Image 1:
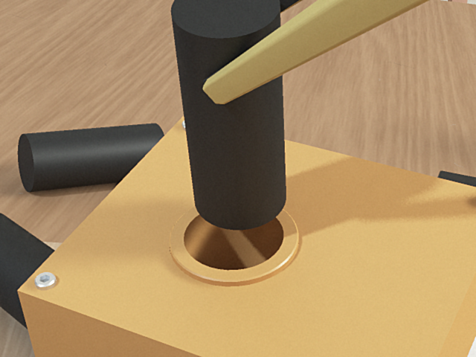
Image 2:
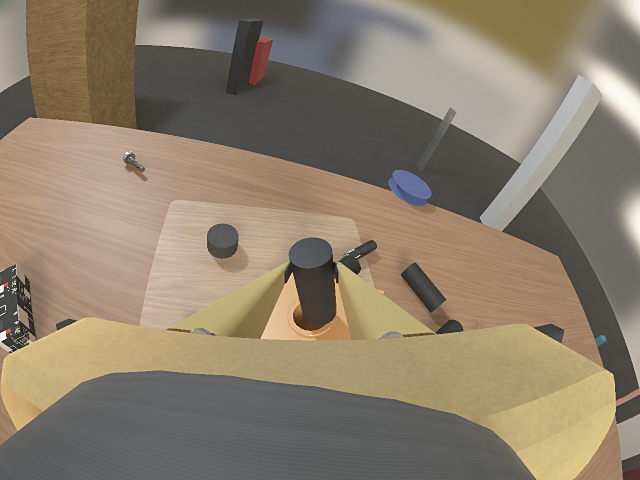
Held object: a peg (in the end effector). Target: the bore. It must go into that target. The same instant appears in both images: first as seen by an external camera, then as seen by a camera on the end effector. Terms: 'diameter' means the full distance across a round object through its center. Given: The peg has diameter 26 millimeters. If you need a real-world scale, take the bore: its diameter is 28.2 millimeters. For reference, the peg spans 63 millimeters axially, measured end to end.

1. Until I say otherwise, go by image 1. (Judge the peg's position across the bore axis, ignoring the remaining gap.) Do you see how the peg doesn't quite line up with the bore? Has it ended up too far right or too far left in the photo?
It's ended up too far right.

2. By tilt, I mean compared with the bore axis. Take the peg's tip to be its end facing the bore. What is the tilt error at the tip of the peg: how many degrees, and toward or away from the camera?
5° away from the camera

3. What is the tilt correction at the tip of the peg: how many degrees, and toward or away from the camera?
5° toward the camera

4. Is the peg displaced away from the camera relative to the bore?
Yes

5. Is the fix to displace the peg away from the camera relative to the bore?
No

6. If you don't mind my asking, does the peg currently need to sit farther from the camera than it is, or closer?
closer
